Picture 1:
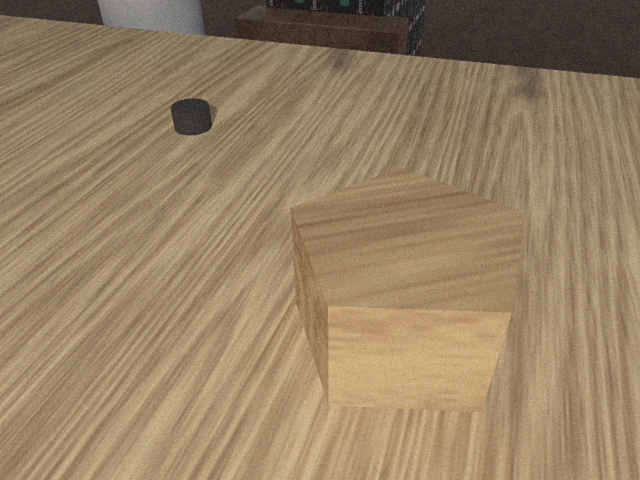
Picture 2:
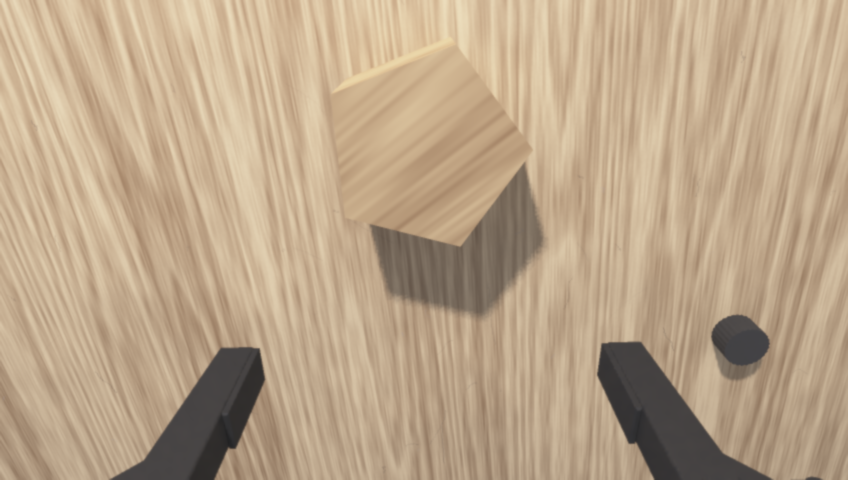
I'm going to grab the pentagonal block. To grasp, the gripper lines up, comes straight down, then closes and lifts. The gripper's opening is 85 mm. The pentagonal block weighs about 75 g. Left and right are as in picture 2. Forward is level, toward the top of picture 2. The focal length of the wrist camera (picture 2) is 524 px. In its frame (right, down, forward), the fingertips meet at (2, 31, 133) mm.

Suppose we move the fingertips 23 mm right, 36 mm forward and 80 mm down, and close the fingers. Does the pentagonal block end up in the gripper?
No.

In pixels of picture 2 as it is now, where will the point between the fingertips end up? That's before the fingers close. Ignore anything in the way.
(490, 143)

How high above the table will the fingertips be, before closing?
24 mm

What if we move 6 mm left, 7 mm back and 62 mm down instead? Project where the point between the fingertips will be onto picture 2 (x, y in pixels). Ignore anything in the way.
(412, 271)

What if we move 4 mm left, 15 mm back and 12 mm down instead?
(414, 375)
